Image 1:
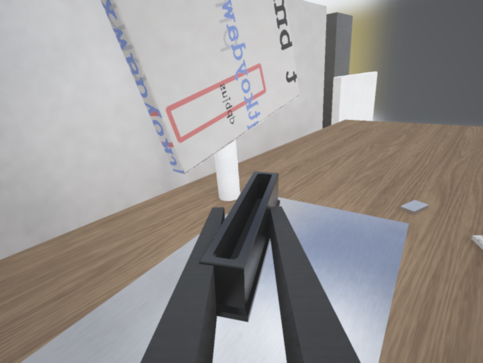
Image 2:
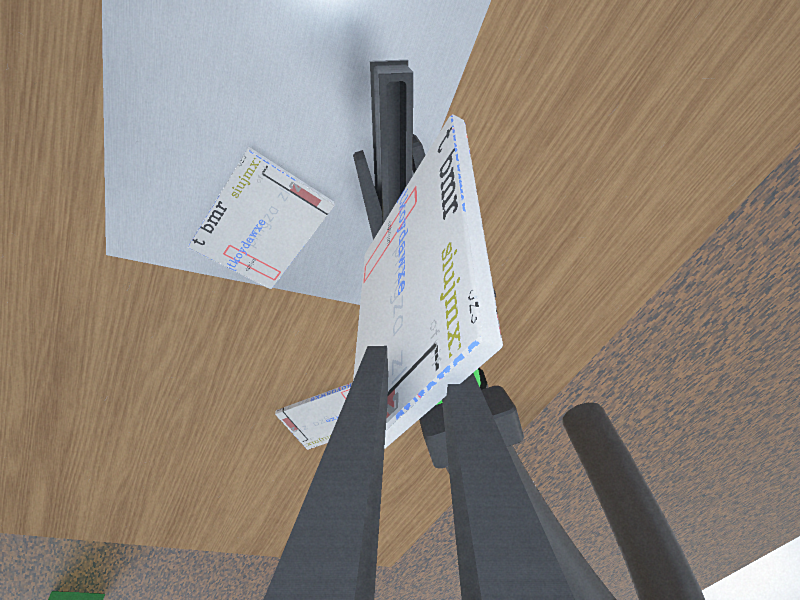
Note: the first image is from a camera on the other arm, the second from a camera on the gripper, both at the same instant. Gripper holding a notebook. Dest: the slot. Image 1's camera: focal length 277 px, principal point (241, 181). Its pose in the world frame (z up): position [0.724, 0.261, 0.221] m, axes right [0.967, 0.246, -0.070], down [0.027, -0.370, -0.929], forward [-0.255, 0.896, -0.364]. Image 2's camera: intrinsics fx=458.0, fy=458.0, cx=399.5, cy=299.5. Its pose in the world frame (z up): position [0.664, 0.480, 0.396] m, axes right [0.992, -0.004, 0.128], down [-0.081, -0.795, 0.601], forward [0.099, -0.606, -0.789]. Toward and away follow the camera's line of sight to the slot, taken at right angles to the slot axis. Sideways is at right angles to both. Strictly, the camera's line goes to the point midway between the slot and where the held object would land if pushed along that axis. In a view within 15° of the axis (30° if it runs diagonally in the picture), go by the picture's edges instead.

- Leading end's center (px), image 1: (248, 127)
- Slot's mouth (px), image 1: (250, 204)
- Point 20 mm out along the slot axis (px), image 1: (249, 167)
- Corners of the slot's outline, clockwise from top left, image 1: (257, 173), (272, 174), (236, 260), (211, 256)
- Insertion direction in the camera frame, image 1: [0.02, 0.92, 0.38]
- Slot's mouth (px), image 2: (397, 170)
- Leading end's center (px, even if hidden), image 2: (408, 195)
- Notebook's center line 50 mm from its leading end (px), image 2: (408, 270)
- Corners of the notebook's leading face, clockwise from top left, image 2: (451, 115), (463, 121), (375, 257), (366, 253)
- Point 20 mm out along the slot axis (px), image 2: (403, 185)
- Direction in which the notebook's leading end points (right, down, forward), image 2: [0.01, -0.74, 0.67]
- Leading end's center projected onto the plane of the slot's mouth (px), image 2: (394, 165)
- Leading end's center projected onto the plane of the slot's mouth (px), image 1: (249, 201)

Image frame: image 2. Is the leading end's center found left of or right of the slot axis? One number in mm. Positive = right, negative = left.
0.0

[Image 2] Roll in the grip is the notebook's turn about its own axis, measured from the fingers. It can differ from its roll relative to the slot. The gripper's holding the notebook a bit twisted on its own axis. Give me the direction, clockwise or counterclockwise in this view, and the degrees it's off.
Clockwise, 29°

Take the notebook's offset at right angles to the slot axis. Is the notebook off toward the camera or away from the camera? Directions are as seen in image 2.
toward the camera

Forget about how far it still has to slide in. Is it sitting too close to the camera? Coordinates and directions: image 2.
Yes

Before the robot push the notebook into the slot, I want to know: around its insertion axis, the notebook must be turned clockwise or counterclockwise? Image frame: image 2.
Counterclockwise

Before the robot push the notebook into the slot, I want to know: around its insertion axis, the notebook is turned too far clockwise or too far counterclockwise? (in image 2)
Too far clockwise

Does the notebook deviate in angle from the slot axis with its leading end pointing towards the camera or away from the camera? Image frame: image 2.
Towards

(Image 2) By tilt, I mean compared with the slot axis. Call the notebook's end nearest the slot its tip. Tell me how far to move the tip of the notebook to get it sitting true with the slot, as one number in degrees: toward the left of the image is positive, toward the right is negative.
14°

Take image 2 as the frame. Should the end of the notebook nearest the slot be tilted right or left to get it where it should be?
left

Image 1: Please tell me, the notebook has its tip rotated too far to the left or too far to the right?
Too far to the right.
